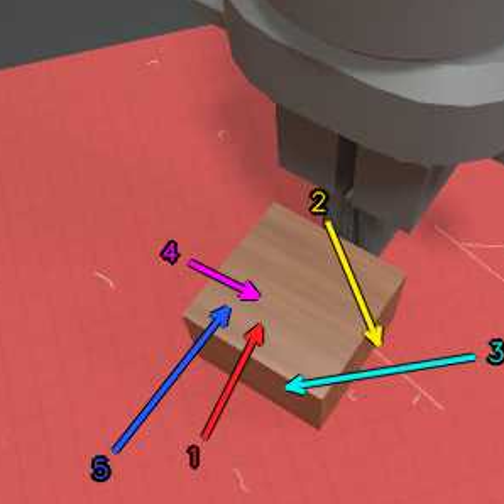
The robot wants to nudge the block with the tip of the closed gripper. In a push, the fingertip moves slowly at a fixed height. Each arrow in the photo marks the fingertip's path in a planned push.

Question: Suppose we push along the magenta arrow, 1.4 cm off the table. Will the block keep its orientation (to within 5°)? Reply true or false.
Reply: true
